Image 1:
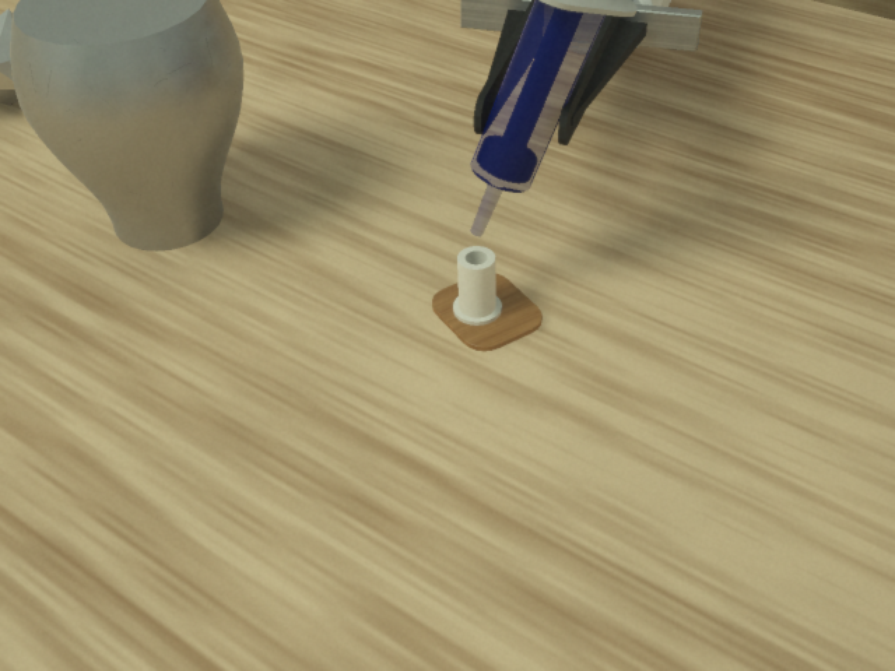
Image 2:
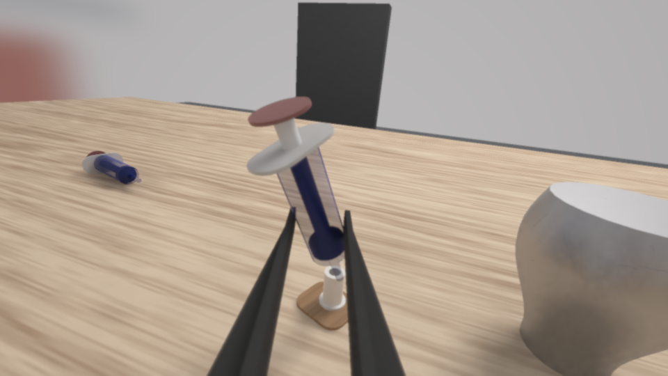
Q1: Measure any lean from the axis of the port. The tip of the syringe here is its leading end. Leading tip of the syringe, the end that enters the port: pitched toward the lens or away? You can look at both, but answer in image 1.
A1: Toward the lens

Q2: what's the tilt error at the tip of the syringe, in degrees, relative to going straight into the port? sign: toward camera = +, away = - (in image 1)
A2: +6.0°

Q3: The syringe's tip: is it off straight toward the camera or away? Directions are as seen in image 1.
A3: Toward, by 6.0°.

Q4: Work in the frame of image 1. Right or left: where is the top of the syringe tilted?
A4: right

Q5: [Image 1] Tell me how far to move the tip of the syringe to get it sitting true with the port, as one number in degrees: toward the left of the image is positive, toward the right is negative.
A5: -21.0°

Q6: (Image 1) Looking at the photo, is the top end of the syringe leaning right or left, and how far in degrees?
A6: Right, 21.0°

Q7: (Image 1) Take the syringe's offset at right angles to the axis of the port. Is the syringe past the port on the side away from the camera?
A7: Yes

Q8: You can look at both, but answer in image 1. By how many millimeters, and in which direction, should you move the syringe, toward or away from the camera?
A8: 9 mm toward the camera

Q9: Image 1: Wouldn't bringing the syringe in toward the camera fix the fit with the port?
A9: Yes
